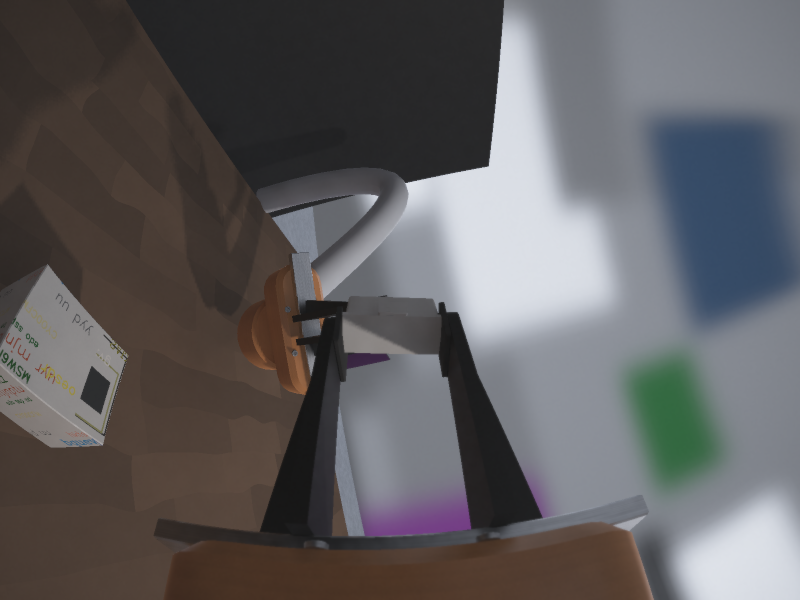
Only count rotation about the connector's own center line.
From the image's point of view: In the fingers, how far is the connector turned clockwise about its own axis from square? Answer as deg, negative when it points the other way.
4
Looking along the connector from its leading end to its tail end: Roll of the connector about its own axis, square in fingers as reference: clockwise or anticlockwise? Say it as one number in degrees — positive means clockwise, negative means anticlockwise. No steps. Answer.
-4
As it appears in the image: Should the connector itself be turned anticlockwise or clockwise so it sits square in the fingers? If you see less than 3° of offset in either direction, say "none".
anticlockwise
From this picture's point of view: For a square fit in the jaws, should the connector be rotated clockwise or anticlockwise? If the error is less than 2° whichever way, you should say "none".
anticlockwise
